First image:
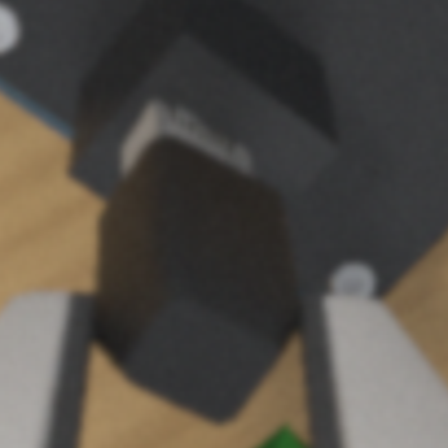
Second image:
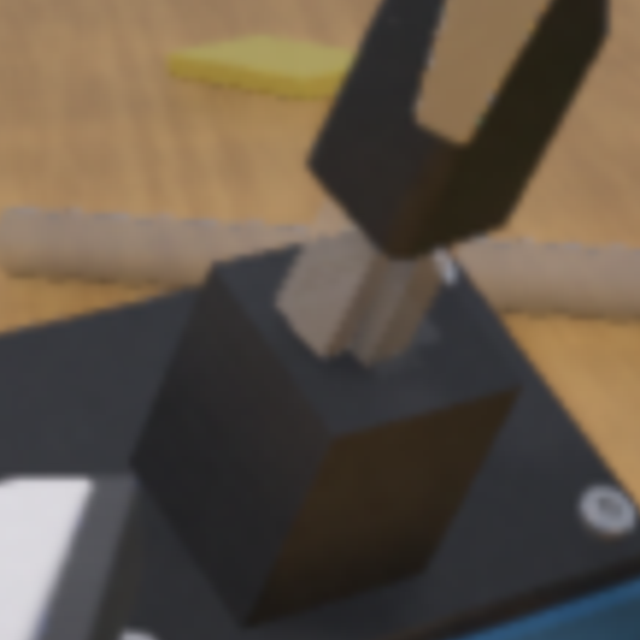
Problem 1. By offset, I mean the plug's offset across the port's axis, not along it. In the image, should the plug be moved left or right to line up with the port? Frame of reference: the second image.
Right
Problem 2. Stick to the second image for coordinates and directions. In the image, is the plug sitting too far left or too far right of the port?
Left
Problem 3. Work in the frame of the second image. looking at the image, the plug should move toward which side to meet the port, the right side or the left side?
the right side
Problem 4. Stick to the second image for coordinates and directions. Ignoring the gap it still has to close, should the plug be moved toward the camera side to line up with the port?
No
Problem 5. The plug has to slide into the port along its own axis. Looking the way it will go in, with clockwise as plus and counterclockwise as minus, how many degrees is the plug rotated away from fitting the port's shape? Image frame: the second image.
-7°
